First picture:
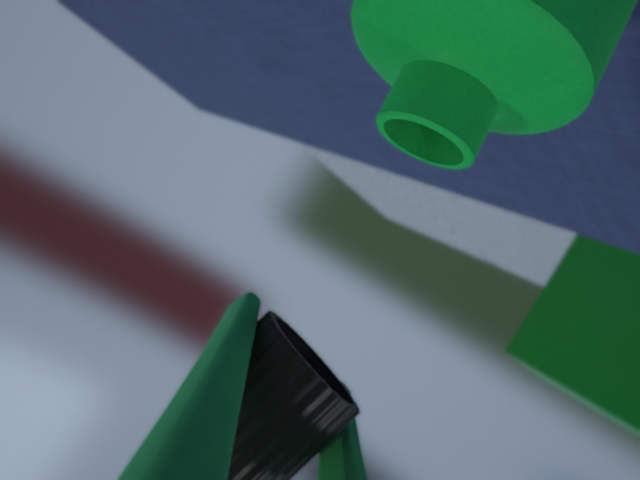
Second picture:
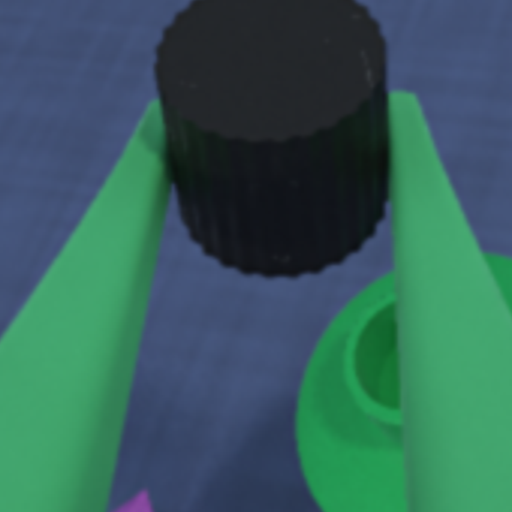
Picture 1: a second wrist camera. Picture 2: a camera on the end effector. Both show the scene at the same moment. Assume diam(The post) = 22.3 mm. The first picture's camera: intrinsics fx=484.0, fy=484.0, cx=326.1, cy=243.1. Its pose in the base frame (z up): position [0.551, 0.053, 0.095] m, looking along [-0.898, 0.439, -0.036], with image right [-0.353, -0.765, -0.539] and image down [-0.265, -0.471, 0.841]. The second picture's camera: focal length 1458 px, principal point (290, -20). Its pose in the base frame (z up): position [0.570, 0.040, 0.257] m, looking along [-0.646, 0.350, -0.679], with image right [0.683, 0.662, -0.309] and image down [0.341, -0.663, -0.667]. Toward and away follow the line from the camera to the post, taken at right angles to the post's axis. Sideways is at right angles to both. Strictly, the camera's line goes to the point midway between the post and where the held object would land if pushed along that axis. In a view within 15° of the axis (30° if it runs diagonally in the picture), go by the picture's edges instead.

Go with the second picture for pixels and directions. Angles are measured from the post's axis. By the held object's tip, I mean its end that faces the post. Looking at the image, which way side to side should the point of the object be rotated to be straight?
Right
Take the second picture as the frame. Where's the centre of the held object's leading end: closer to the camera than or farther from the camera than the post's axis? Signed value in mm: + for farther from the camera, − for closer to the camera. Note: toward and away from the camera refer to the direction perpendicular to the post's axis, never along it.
0.1
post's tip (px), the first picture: (422, 143)
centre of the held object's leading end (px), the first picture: (314, 359)
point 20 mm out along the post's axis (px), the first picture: (380, 227)
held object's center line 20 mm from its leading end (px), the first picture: (240, 429)
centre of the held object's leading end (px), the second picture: (283, 191)
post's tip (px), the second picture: (410, 352)
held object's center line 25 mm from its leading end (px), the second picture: (270, 54)
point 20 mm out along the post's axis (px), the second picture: (364, 294)
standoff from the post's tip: 50.2 mm
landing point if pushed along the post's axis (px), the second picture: (409, 351)
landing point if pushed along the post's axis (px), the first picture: (422, 143)
